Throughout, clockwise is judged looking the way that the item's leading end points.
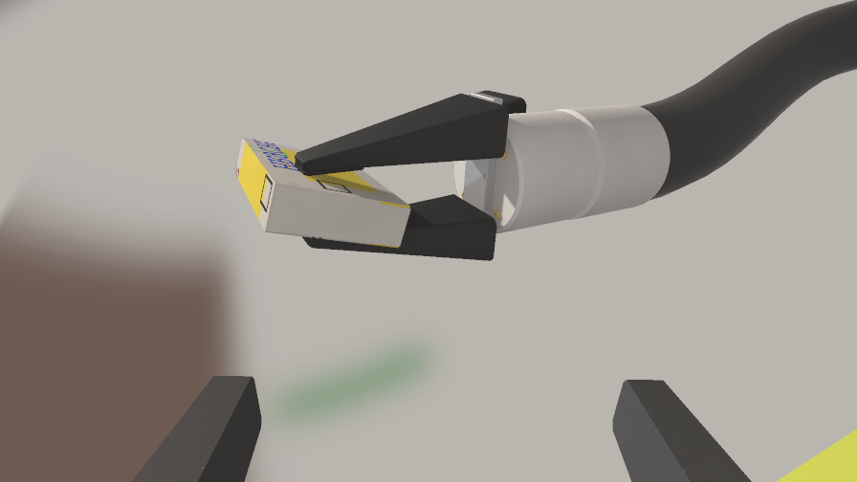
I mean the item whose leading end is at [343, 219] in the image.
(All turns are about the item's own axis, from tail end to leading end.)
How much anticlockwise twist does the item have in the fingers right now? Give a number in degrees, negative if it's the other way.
17
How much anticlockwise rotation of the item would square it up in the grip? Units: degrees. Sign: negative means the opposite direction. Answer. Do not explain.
-17
